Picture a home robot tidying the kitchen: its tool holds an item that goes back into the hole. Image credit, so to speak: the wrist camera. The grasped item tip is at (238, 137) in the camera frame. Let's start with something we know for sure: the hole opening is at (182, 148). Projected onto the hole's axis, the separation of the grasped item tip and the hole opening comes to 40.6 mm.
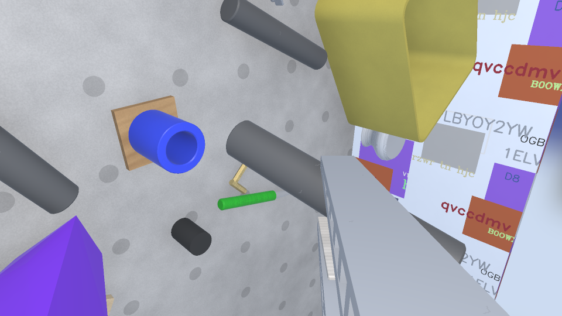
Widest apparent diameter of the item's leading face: 36 px
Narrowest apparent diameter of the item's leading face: 18 px
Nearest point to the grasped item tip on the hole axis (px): (229, 172)
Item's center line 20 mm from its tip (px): (274, 158)
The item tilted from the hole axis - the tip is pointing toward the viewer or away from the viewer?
Toward
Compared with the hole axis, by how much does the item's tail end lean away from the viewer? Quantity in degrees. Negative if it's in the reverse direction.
19
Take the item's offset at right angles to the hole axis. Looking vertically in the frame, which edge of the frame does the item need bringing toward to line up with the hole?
The bottom edge
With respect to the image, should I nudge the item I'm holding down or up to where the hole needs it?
down
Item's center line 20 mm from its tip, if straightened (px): (269, 149)
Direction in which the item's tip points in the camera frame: [-0.80, -0.48, 0.36]
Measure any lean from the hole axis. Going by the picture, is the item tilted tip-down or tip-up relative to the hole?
tip-up
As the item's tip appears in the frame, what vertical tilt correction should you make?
Tip tilted down
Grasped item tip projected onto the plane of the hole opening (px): (189, 118)
